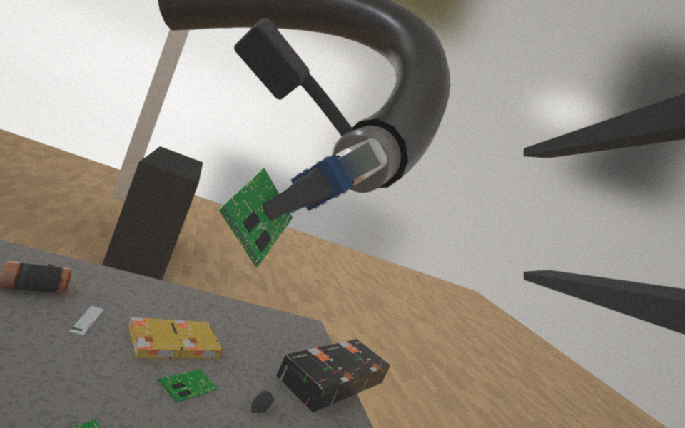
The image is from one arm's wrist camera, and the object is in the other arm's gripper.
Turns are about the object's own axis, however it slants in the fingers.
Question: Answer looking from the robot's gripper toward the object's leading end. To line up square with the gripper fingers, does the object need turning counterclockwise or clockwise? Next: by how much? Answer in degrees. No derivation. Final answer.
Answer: 10° clockwise
